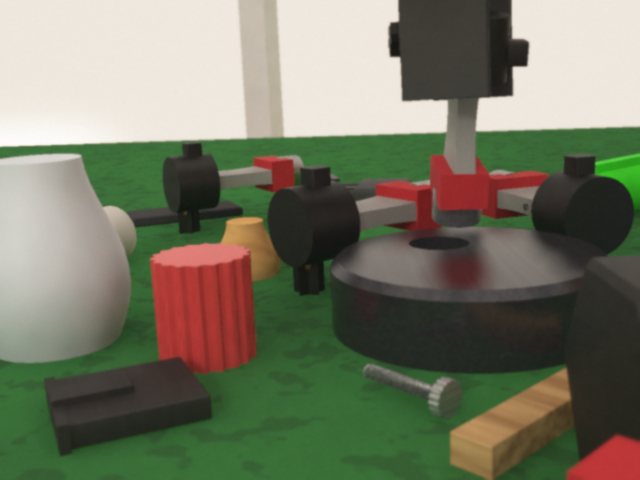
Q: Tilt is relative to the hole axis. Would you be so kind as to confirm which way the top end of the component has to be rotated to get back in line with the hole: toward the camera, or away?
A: Away
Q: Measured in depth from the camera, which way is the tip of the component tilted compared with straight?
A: Away from the camera
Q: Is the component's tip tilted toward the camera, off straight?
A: No.
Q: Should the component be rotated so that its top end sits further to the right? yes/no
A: no
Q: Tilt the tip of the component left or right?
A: Right
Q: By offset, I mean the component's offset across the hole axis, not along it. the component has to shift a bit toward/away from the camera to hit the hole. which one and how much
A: toward, 20.8 mm
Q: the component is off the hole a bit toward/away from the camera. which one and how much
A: away, 20.8 mm
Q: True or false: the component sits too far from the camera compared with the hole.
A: True
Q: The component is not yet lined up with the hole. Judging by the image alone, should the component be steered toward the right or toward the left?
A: Toward the left
